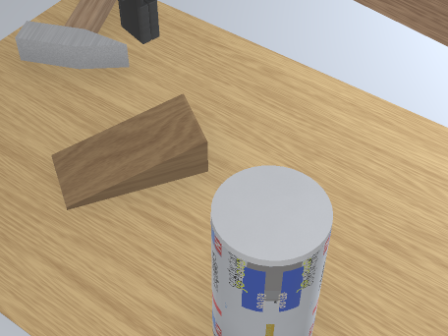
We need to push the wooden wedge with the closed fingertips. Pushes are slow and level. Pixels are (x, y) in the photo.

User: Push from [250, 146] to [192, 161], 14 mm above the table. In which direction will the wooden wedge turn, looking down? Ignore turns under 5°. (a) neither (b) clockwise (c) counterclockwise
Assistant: b
